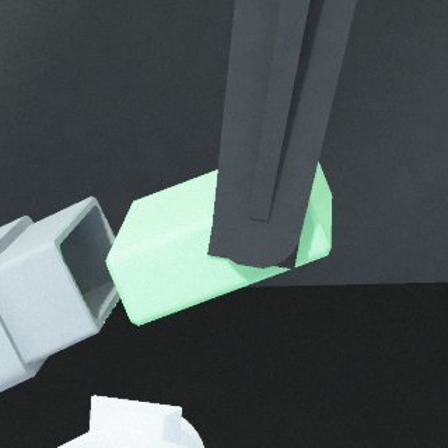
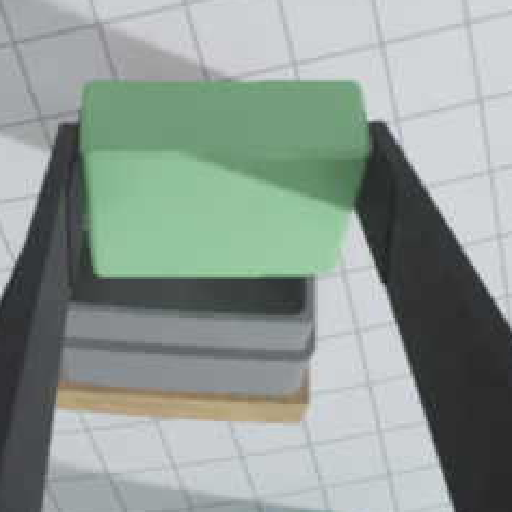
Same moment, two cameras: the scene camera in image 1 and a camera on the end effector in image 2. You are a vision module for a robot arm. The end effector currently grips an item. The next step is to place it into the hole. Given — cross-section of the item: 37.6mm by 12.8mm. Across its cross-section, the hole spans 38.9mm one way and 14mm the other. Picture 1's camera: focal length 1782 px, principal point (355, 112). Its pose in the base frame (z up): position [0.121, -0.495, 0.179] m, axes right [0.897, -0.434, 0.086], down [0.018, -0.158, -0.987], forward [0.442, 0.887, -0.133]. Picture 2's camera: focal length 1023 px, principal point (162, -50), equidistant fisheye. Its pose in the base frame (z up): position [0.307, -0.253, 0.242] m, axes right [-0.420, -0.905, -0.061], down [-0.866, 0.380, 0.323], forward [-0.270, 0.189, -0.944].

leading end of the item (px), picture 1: (131, 261)
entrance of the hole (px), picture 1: (96, 259)
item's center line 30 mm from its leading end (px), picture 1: (295, 200)
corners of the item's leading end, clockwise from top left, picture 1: (131, 205), (155, 261), (131, 324), (105, 261)
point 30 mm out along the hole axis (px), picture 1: (252, 186)
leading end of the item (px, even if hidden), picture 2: (213, 242)
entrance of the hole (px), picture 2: (185, 270)
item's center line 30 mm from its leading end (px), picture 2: (224, 134)
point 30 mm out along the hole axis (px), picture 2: (190, 186)
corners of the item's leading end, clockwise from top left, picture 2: (99, 212), (324, 210), (330, 271), (97, 273)
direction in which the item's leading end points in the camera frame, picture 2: [0.00, 0.71, 0.71]
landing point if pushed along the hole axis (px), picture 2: (212, 258)
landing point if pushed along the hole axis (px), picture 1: (98, 277)
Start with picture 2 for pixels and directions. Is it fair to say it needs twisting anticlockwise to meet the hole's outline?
No
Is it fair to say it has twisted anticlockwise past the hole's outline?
Yes
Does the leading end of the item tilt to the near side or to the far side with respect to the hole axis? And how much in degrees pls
near side, 5 deg
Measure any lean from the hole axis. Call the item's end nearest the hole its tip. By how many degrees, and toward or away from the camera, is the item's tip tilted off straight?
5 degrees, toward the camera.
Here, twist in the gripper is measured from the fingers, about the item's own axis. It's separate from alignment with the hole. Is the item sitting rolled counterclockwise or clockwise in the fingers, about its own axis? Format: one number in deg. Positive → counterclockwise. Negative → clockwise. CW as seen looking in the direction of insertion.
0
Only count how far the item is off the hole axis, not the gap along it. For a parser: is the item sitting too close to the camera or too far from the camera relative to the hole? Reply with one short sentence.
It is too far from the camera.
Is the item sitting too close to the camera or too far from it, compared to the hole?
Too far
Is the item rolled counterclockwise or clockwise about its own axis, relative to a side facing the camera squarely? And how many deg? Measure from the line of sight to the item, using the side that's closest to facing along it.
counterclockwise, 6 deg
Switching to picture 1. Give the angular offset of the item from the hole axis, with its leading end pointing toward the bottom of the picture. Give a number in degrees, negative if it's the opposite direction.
-5
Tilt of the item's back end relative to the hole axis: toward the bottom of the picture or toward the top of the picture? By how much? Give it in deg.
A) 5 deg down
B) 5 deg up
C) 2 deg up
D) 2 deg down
A
